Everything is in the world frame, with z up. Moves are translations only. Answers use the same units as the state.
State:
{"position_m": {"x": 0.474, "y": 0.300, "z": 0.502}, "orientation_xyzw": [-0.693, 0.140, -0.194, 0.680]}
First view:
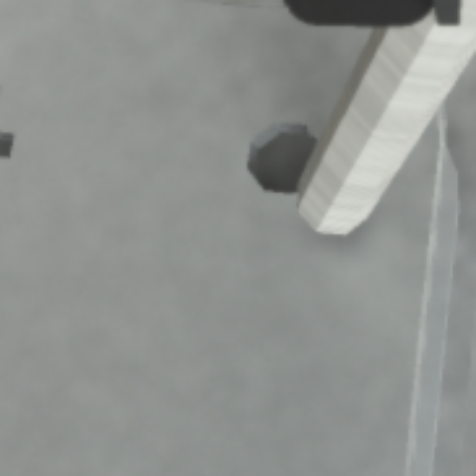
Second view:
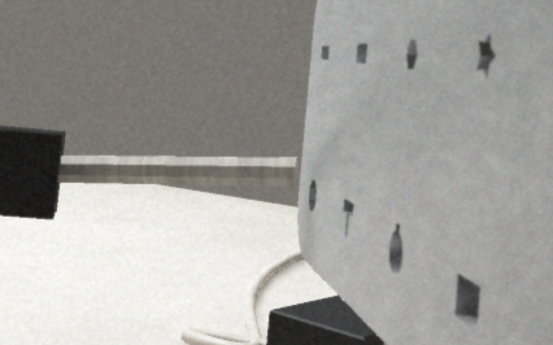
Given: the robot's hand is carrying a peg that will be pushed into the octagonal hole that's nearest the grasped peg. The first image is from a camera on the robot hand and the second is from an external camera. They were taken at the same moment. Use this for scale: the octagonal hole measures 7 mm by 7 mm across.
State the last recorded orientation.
[-0.693, 0.140, -0.194, 0.680]
